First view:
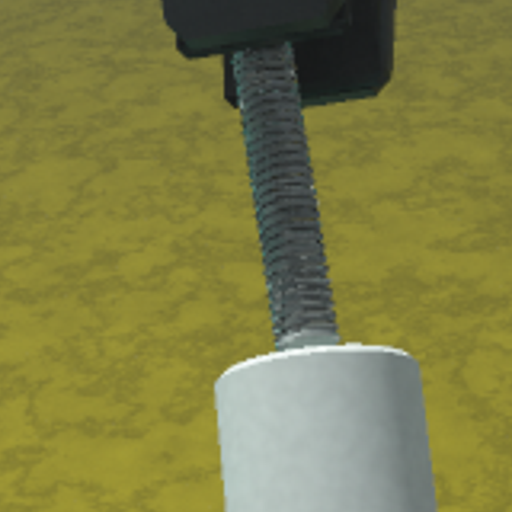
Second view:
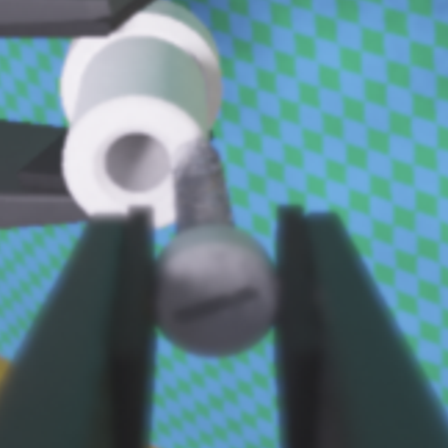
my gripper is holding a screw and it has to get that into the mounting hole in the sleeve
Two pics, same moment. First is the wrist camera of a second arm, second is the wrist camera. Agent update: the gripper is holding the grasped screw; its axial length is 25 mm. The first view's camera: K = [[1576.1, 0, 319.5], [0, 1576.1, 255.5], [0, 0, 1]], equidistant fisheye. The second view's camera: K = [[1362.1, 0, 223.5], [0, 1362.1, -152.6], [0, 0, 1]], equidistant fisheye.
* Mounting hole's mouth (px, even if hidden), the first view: (316,370)
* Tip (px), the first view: (308,346)
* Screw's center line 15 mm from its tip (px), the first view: (272,118)
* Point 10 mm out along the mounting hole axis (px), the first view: (298,201)
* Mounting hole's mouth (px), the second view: (137,166)
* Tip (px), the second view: (195,162)
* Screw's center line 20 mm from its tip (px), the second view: (211,270)
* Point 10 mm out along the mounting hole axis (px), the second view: (133,222)
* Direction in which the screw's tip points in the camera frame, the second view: [-0.07, -0.11, 0.99]
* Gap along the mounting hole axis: 2.7 mm
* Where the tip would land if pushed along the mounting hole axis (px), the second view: (195,149)
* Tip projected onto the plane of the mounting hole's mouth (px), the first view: (313,390)

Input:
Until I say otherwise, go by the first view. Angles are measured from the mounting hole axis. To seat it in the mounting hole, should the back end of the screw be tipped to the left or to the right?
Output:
right

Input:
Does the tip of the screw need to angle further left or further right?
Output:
Further left

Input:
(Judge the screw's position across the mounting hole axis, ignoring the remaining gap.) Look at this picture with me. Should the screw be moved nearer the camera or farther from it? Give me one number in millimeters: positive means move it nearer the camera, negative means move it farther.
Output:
+4.7 mm

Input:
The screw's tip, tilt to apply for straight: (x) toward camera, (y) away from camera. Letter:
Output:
y

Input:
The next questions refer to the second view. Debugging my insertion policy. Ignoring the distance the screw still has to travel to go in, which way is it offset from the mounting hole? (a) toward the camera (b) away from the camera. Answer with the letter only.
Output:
a
